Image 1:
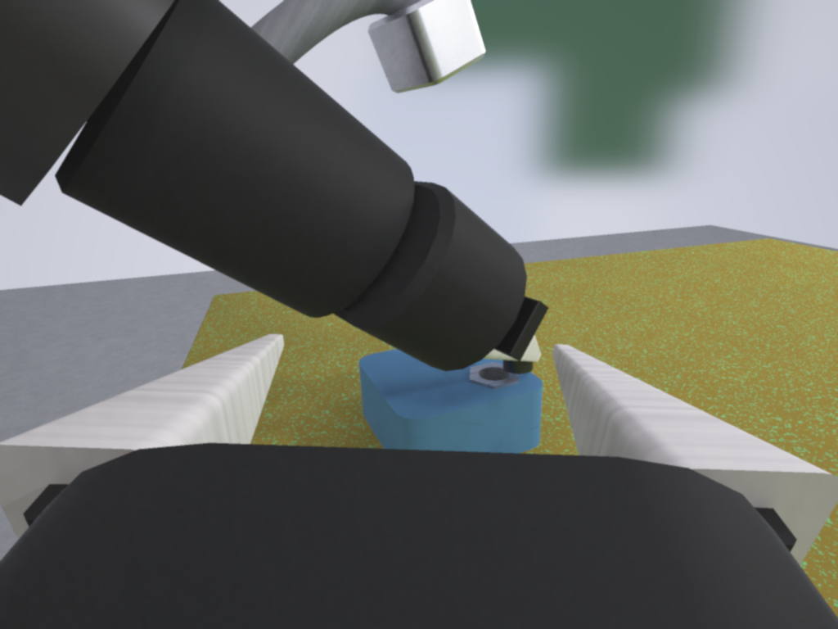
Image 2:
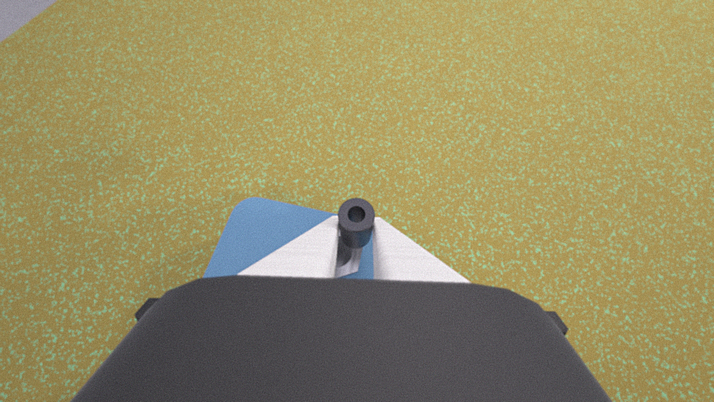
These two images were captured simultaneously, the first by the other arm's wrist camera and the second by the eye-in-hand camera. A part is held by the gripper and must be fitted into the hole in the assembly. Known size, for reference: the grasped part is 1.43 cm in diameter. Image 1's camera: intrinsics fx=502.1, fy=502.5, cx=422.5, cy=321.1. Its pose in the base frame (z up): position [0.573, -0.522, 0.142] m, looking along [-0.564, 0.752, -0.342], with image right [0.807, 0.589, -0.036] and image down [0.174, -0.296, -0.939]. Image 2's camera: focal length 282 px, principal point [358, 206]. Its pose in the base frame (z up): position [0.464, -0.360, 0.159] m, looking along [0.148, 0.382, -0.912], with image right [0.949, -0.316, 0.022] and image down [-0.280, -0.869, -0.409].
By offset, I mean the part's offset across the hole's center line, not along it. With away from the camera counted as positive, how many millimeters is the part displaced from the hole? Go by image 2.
6 mm
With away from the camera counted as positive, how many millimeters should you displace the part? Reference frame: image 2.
-6 mm
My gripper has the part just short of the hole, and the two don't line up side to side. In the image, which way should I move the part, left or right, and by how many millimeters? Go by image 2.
Left, 9 mm
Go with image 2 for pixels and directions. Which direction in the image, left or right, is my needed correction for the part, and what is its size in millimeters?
Left, 9 mm
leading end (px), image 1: [517, 367]
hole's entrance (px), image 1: [493, 373]
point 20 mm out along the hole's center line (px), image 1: [494, 335]
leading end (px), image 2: [355, 233]
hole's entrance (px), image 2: [336, 251]
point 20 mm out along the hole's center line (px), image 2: [333, 237]
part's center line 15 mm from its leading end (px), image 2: [356, 221]
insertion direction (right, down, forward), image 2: [-0.02, 0.41, 0.91]
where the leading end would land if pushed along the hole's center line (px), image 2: [355, 236]
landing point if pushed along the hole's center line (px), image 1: [517, 375]
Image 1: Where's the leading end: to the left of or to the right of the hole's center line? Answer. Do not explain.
right
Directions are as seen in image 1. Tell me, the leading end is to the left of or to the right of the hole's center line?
right
